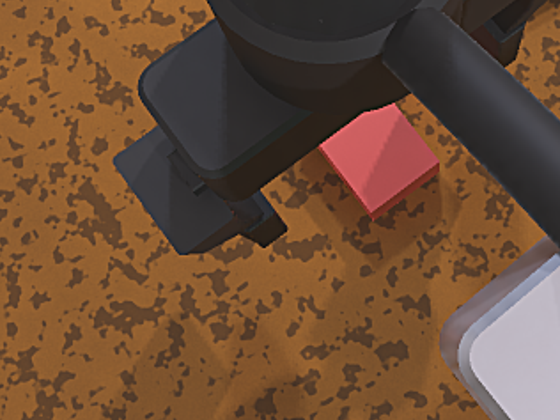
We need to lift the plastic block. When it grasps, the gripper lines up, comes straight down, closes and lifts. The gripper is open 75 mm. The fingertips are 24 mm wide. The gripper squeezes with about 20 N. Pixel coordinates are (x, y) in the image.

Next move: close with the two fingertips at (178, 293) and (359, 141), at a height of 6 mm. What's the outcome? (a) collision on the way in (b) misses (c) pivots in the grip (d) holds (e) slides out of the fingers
a
